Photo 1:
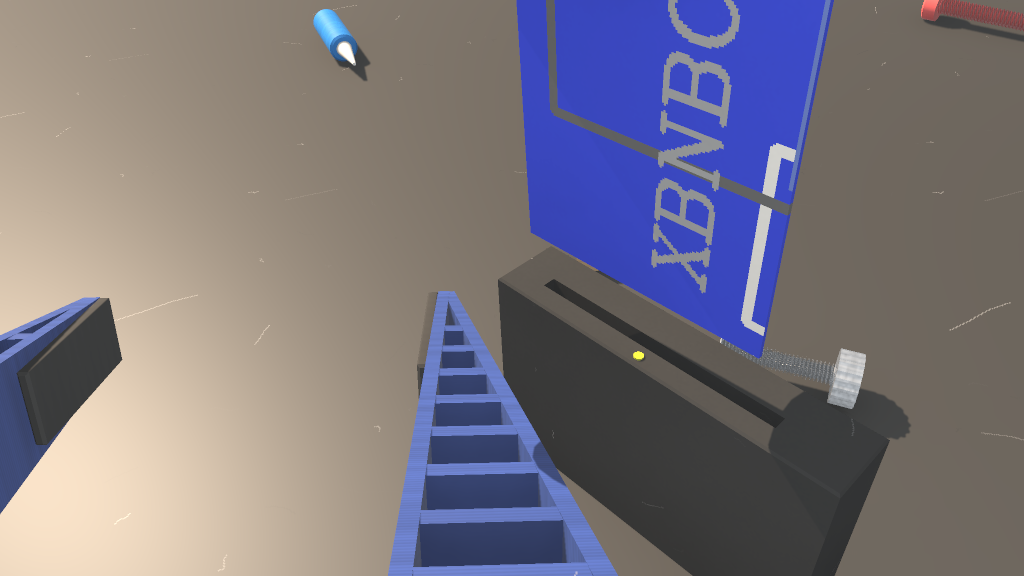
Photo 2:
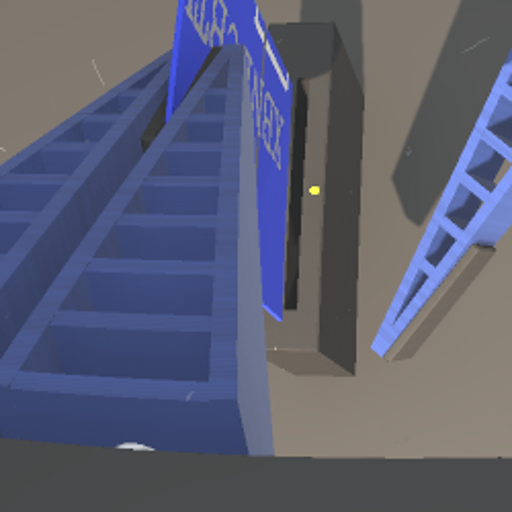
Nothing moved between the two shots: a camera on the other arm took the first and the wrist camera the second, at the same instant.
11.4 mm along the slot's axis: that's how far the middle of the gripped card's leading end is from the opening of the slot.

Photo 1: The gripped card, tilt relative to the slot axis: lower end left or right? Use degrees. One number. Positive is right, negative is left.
1

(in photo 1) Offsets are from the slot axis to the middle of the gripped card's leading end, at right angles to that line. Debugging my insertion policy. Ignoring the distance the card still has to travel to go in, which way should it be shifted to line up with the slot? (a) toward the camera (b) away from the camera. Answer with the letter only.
a

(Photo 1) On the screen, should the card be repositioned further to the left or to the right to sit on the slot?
It should be repositioned further to the right.

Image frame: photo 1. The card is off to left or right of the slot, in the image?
Left

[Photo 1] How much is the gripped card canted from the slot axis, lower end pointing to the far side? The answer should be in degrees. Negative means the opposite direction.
2

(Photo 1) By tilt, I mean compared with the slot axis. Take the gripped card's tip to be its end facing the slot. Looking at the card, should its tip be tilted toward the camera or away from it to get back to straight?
toward
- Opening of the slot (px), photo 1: [652, 345]
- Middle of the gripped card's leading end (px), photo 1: [634, 288]
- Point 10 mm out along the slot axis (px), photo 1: [656, 306]
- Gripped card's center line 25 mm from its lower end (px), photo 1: [640, 177]
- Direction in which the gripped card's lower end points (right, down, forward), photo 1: [0.06, 0.75, 0.66]
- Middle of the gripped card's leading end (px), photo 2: [284, 198]
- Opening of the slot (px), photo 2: [296, 190]
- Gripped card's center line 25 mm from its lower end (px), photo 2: [261, 163]
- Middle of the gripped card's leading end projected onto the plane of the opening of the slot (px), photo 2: [296, 212]
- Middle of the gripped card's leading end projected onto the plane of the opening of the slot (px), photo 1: [631, 333]

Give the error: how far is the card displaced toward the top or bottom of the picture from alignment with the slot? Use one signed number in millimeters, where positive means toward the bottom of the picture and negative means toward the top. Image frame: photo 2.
+5.2 mm

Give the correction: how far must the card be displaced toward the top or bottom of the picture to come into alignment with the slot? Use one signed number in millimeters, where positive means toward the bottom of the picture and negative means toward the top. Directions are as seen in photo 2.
-5.2 mm

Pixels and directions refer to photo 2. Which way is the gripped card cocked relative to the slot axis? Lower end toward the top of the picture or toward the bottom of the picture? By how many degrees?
0 degrees
